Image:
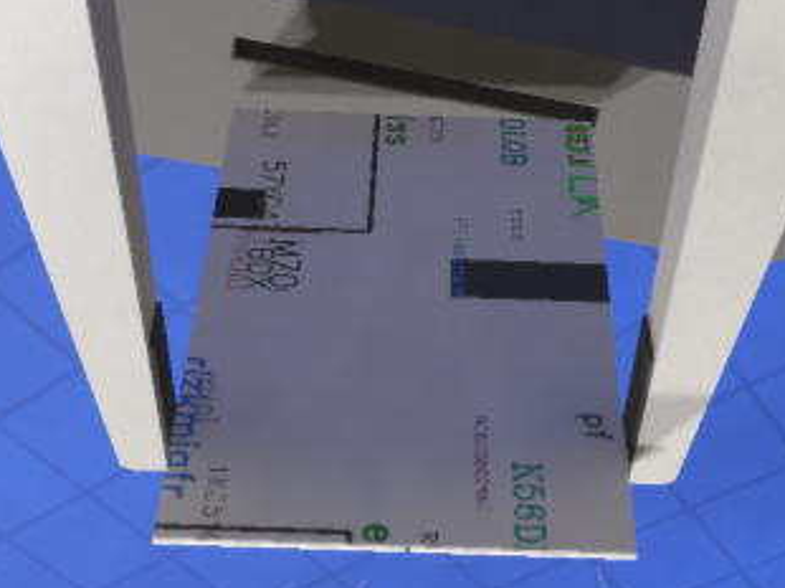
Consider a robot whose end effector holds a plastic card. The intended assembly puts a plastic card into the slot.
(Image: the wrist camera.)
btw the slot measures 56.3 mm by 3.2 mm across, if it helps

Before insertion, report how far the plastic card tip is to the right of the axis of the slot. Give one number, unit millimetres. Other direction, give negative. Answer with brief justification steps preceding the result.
Tip at (412, 116), slot at (419, 84)
Gap along the axis ≈ 4.4 mm
Pushed straight in, it lands at (412, 100)
Its miss has a component of 6.5 px left
Scale that way ≈ 6.56 px/mm
Offset = 6.5 / 6.56 = 1.0 mm
Final answer: -1.0
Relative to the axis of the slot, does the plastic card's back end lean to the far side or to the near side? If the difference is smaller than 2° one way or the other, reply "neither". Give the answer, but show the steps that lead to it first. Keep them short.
If it were straight, the plastic card would be seen about 33° from end-on
It's seen about 32° from end-on
Its back end leans 33 - 32 = 1° to the near side, so its tip points to the far side
Final answer: neither
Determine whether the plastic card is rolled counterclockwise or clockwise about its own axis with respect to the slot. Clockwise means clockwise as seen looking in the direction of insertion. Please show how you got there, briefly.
Across its tip, its midline runs from (242, 110) to (581, 123)
Matched to the slot, that would run from (243, 83) to (575, 148)
So it's rolled about 10° counterclockwise
Final answer: counterclockwise
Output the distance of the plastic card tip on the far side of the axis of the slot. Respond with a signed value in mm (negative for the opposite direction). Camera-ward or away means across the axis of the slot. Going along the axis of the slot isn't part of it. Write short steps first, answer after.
Tip at (412, 116), slot at (419, 84)
Gap along the axis ≈ 4.4 mm
Pushed straight in, it lands at (412, 100)
Its miss has a component of 16.4 px to the far side
Scale that way ≈ 5.89 px/mm
Offset = 16.4 / 5.89 = 2.8 mm
Final answer: +2.8
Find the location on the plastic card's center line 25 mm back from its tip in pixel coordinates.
(408, 217)
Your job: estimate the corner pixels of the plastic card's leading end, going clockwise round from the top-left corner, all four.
(242, 107), (581, 120), (581, 125), (242, 113)
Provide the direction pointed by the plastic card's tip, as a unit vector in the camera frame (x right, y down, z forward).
[0.02, -0.77, 0.64]
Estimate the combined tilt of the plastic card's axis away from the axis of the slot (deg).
1
